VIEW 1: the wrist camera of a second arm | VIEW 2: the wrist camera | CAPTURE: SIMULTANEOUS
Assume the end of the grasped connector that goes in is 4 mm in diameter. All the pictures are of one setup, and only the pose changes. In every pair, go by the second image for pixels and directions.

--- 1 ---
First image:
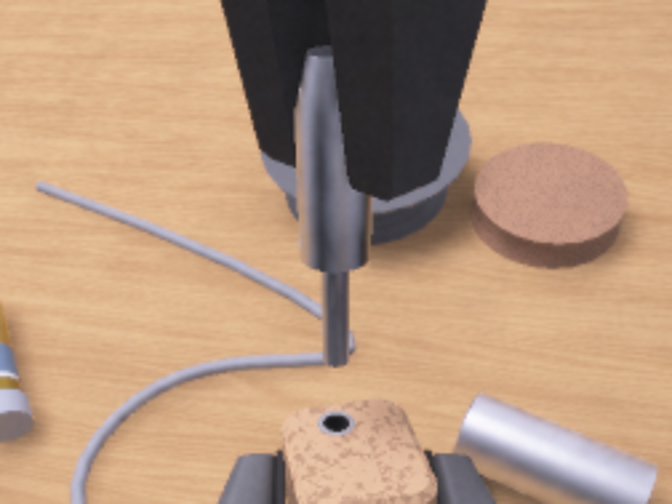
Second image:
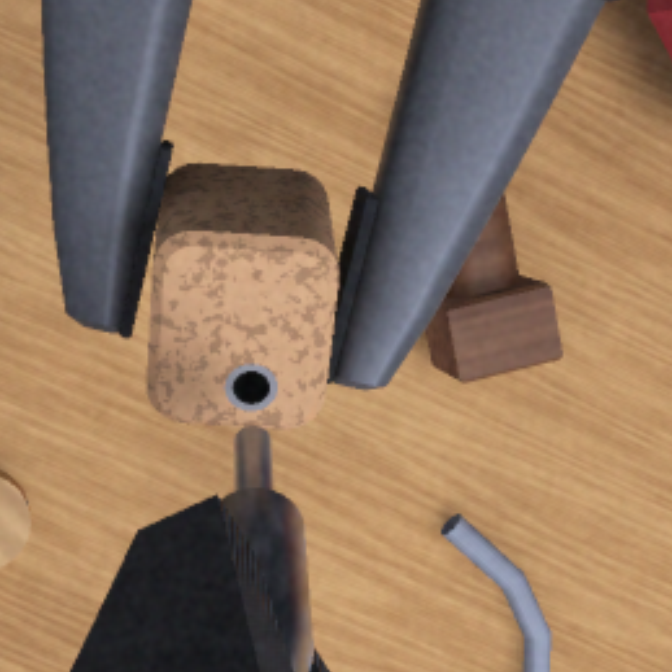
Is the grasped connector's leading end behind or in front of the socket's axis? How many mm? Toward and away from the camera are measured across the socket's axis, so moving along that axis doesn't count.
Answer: 0 mm
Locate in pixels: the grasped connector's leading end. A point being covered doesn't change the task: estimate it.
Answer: x=252, y=439
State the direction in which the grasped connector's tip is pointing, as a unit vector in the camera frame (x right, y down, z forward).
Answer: [0.00, -0.51, 0.86]
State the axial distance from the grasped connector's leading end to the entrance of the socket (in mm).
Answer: 12 mm

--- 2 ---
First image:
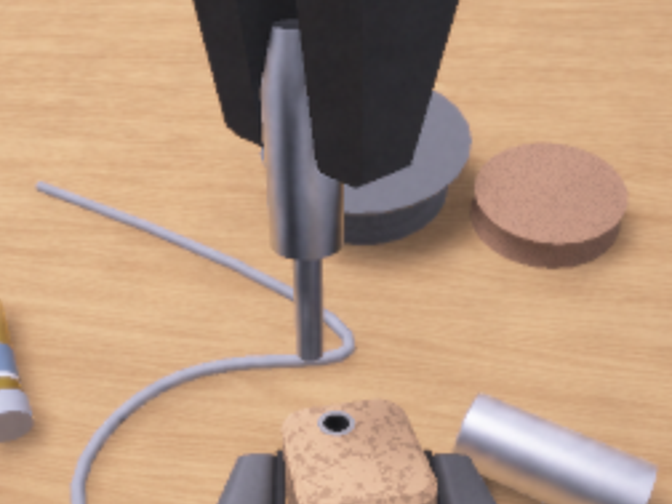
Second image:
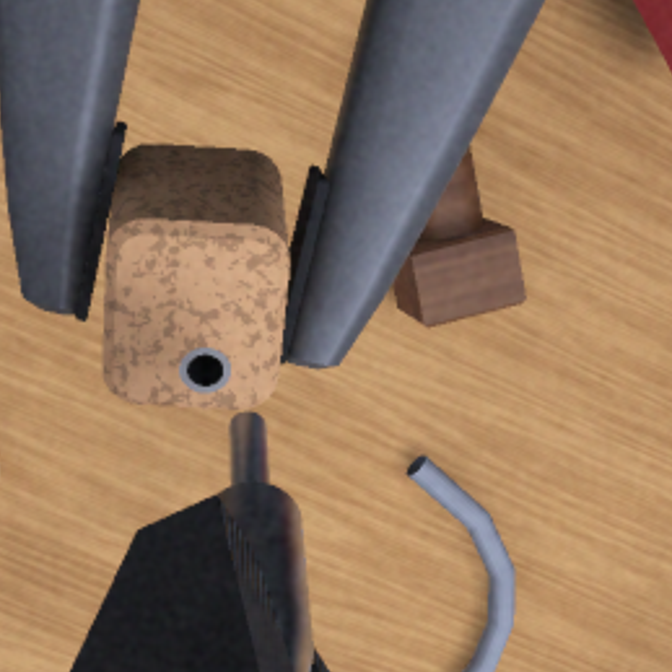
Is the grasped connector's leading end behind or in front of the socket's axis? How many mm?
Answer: In front, 2 mm
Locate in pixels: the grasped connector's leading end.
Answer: x=247, y=424
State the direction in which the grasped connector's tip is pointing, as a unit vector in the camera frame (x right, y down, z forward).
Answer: [-0.02, -0.56, 0.83]
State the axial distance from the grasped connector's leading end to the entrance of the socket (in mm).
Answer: 16 mm

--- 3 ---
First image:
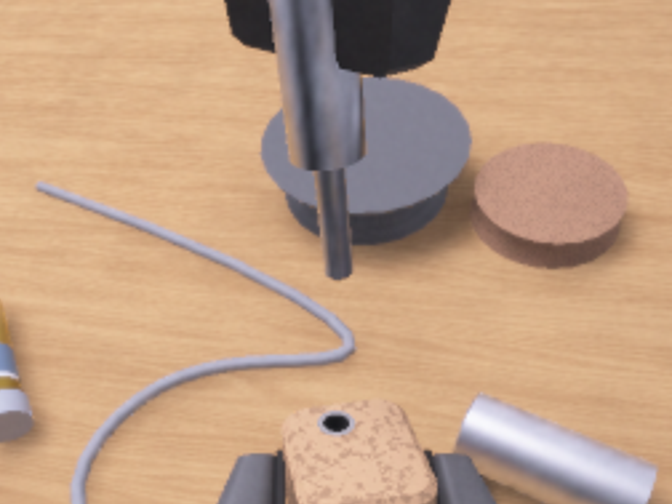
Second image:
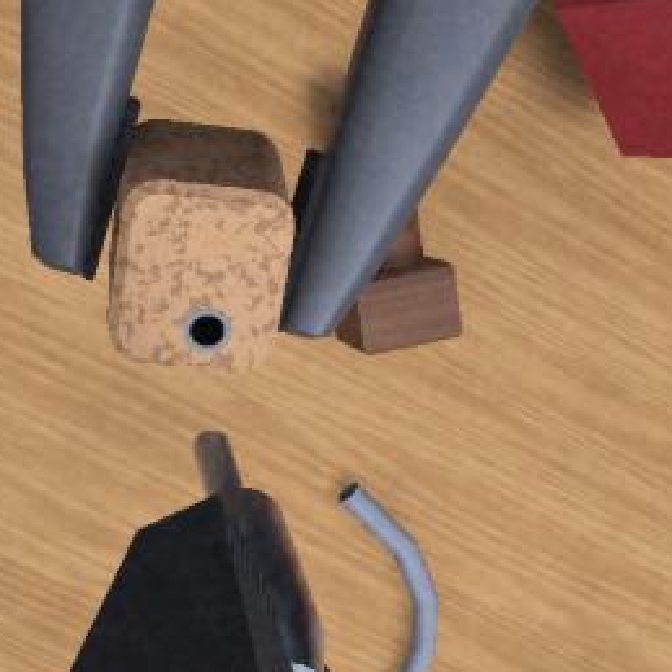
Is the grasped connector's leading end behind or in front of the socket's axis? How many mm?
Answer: 0 mm
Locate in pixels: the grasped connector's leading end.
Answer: x=210, y=444
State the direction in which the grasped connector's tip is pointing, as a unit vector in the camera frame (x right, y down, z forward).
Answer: [-0.15, -0.48, 0.86]
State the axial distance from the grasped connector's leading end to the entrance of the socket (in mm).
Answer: 26 mm

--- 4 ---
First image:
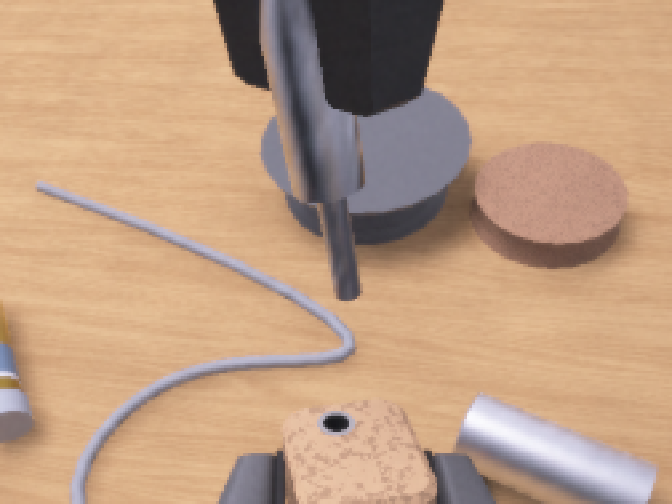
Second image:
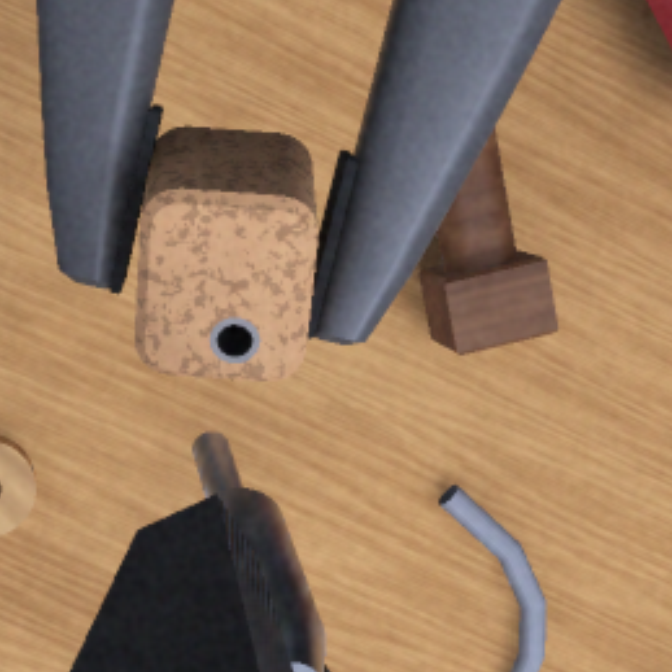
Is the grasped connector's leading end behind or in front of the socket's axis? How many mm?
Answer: Behind, 2 mm
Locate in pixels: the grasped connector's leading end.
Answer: x=209, y=445
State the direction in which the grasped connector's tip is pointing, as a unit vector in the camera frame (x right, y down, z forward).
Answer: [-0.15, -0.48, 0.86]
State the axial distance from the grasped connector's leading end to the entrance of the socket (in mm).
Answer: 22 mm

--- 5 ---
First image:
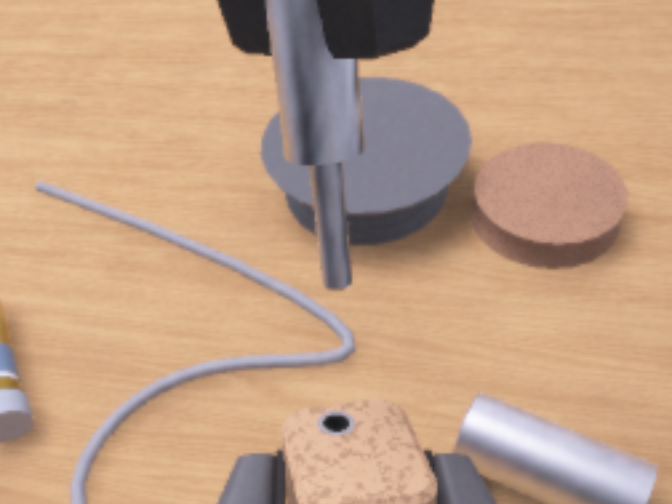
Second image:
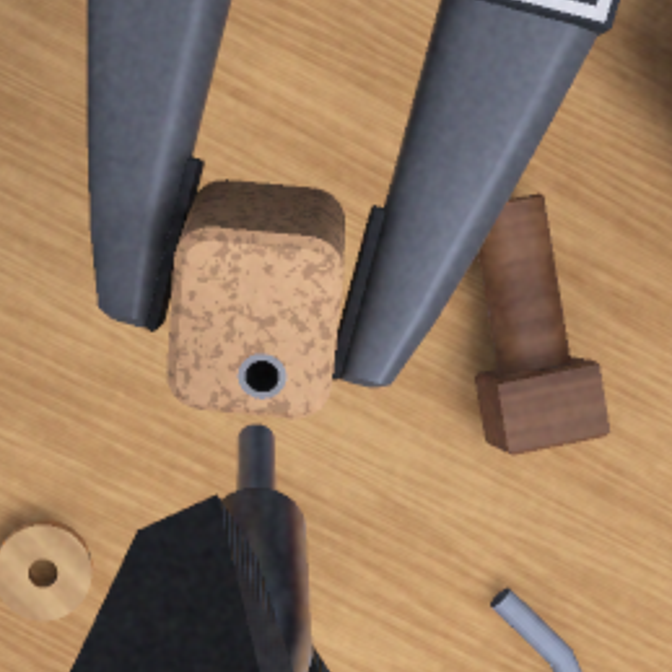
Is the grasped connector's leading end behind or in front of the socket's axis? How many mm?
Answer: In front, 4 mm
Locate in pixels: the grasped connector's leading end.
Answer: x=256, y=437
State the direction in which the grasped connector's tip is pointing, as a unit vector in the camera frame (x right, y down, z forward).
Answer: [0.01, -0.52, 0.86]
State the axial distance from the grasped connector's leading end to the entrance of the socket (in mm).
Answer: 27 mm

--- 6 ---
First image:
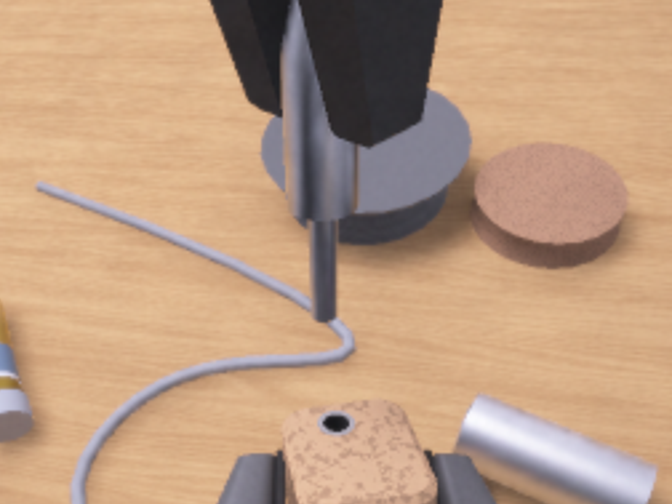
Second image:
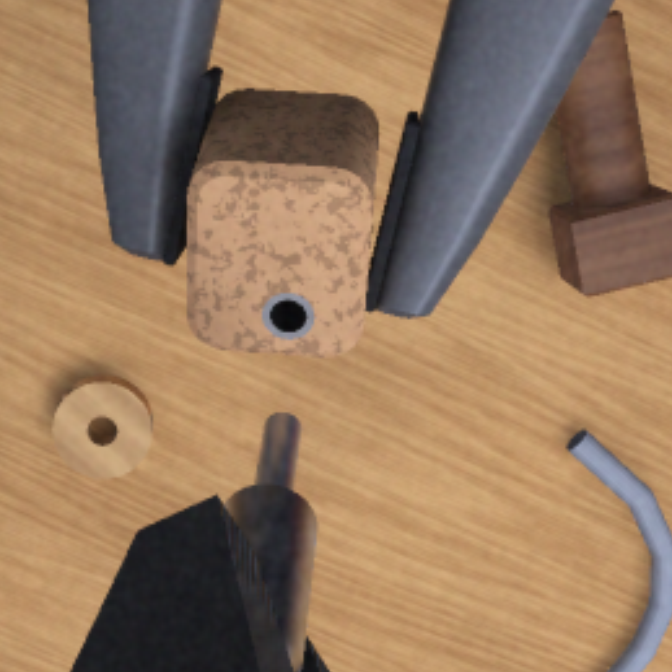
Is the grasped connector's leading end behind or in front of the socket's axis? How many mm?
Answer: Behind, 3 mm
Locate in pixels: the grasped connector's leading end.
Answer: x=283, y=425
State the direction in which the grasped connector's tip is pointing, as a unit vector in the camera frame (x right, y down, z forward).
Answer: [0.11, -0.56, 0.82]
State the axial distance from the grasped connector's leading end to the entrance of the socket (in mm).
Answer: 18 mm
